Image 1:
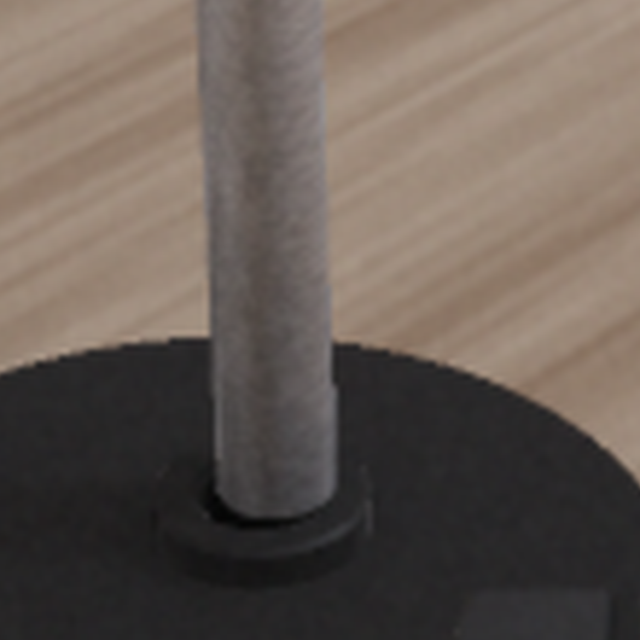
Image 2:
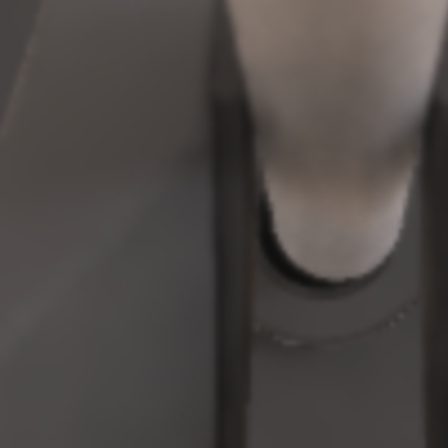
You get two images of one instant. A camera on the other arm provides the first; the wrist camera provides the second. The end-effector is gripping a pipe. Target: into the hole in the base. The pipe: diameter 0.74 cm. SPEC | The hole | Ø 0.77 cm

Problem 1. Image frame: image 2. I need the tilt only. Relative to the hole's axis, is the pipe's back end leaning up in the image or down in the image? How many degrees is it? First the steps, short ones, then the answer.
Tip at (337, 214)
50 mm back along its center line: (338, 118)
If it were straight, that would be at (338, 118)
The difference has a component of 0.0 px up in the image
At about 22.59 px/mm, that's 0.0 / 22.59 = 0.0 mm
Its back end leans asin(0.0 / 50) = 0° that way
So: 0°
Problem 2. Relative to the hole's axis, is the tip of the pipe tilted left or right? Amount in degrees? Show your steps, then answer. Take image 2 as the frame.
Tip at (337, 214)
50 mm back along its center line: (338, 118)
If it were straight, that would be at (338, 118)
The difference has a component of 0.0 px left
At about 22.33 px/mm, that's 0.0 / 22.33 = 0.0 mm
Its back end leans asin(0.0 / 50) = 0° that way
So: 0°
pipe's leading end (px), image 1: (277, 484)
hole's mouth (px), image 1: (261, 487)
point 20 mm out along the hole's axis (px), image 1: (250, 219)
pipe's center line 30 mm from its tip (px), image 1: (261, 72)
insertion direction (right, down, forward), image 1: [-0.03, 0.86, 0.51]
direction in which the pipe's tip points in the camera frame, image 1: [-0.03, 0.86, 0.51]
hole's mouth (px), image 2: (321, 221)
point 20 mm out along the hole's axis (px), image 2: (320, 189)
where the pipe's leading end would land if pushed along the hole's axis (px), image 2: (337, 214)
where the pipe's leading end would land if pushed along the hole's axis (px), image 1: (277, 486)
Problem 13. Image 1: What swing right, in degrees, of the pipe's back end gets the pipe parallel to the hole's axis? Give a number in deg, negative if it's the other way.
0
